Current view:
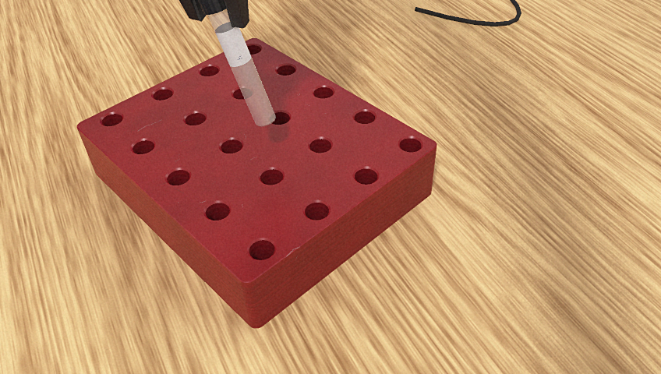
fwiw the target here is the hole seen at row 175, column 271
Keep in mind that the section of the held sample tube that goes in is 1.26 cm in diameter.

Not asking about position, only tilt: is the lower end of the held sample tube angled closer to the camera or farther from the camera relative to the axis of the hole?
Closer

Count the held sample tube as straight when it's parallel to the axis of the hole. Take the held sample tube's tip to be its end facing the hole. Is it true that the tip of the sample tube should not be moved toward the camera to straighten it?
Yes

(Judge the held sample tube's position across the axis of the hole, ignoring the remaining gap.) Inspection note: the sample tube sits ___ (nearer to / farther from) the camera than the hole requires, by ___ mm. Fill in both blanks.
Farther from, 16.4 mm

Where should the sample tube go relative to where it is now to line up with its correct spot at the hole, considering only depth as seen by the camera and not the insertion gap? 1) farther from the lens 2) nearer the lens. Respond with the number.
2

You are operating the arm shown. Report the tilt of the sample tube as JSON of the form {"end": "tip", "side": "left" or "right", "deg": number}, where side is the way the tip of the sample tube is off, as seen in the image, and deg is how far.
{"end": "tip", "side": "right", "deg": 14}

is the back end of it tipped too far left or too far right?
left
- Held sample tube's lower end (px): (266, 121)
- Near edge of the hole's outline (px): (272, 183)
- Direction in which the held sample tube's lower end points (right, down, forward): [0.29, 0.75, 0.59]

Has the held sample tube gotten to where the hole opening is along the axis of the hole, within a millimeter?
No
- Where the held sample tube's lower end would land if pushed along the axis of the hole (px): (270, 157)
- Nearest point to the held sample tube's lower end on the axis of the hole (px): (266, 139)
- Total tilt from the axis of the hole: 16 degrees
